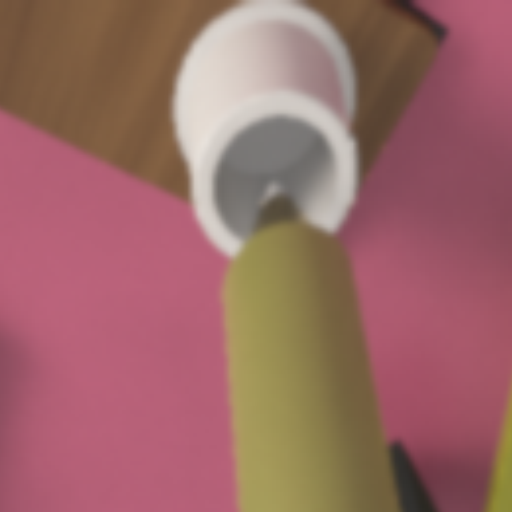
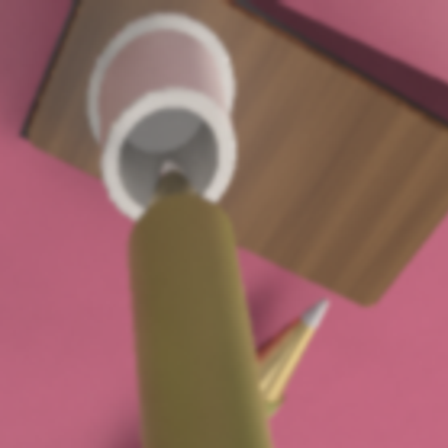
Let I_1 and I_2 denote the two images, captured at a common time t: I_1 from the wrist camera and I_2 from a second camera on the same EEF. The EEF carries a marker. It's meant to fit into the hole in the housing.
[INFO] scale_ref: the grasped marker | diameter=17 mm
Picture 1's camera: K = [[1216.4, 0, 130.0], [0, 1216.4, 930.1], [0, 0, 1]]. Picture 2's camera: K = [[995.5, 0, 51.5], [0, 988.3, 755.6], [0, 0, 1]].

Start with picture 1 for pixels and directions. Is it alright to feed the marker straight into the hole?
Yes. It's lined up and straight, so slide it straight in.
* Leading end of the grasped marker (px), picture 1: (275, 189)
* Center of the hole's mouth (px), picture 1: (274, 184)
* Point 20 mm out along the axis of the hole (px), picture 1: (284, 258)
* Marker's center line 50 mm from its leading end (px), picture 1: (302, 397)
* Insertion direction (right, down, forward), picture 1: [0.00, -0.83, 0.55]
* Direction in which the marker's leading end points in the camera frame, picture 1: [0.00, -0.83, 0.55]
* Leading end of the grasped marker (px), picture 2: (169, 166)
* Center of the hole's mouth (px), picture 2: (168, 162)
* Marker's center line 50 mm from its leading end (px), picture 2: (191, 335)
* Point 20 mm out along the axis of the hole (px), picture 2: (176, 222)
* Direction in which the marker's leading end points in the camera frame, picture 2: [0.00, -0.83, 0.55]
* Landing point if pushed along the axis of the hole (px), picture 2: (168, 162)
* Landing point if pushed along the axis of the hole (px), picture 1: (274, 184)
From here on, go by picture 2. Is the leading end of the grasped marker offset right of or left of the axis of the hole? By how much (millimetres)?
Right, 0.1 mm
